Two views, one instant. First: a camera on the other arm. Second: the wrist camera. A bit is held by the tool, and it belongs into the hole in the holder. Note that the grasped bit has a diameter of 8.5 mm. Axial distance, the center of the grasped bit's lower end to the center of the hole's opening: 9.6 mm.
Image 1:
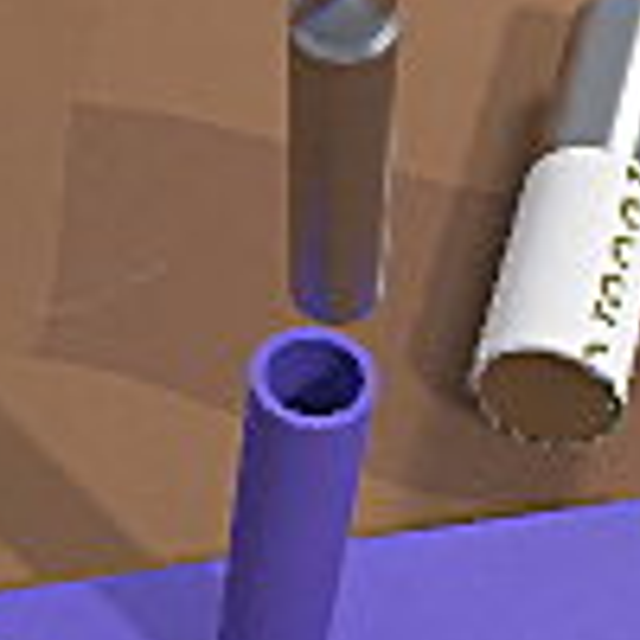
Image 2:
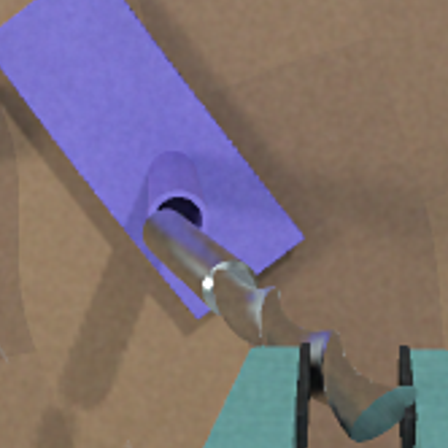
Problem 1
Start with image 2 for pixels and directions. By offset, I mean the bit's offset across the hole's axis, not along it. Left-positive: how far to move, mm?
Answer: -3 mm

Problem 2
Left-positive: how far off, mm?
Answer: 3 mm

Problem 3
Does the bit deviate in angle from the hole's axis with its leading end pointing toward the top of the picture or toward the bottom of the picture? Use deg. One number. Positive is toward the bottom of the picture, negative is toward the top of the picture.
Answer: 0

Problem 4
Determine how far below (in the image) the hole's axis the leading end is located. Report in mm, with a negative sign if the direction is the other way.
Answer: 0
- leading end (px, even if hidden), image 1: (335, 287)
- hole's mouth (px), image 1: (313, 376)
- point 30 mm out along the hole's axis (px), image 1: (348, 150)
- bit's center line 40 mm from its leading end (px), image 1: (343, 30)
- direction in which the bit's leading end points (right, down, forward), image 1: [0.07, 0.36, 0.93]
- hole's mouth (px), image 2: (178, 220)
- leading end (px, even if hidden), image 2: (164, 231)
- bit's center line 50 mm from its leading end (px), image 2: (248, 303)
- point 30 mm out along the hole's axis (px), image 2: (183, 257)
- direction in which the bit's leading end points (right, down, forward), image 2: [-0.42, -0.01, 0.91]
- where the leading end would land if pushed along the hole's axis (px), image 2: (163, 221)
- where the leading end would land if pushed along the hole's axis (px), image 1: (325, 355)

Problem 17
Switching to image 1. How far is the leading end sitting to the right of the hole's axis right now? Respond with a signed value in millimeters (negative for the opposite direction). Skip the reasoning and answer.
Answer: 1

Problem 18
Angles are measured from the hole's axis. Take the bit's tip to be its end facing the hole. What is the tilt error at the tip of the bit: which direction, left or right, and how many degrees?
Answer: Right, 3°

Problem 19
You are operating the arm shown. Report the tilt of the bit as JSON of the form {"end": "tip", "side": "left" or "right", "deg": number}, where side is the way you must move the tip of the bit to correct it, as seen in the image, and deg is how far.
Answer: {"end": "tip", "side": "left", "deg": 3}
